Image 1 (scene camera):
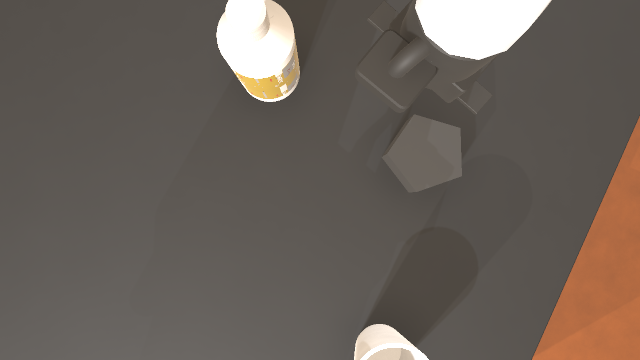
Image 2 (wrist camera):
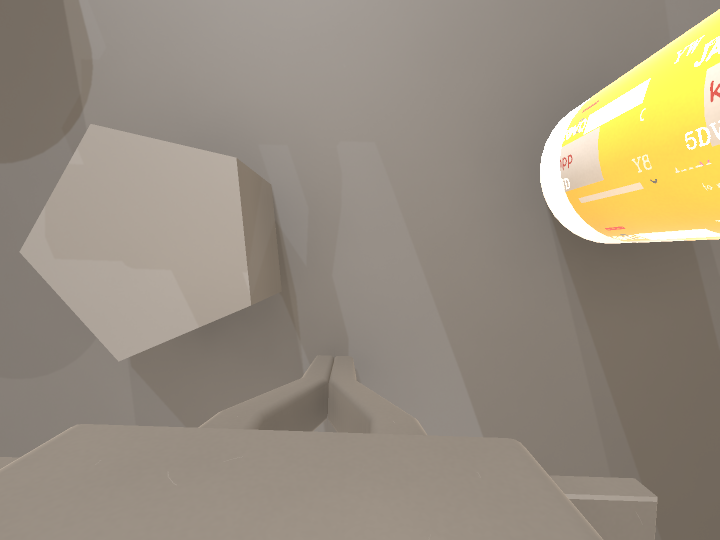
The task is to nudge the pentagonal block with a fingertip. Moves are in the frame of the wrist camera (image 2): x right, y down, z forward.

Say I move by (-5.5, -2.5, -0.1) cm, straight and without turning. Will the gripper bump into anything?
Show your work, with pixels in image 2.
Path of the gripper's tip: (334, 373) to (201, 312)
Height above the table: 0.6 cm to 0.6 cm
After 3.7 cm, a finger hits the pentagonal block at (175, 337).
Answer: Yes.

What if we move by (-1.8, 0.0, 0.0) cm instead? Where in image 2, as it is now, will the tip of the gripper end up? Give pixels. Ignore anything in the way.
(290, 373)
